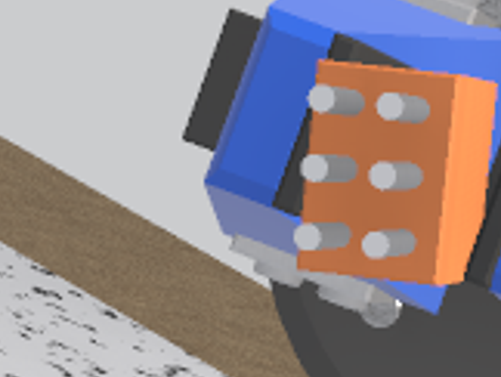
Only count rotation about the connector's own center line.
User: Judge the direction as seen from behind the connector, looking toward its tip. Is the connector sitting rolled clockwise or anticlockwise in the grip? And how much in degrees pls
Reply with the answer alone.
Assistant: clockwise, 14°
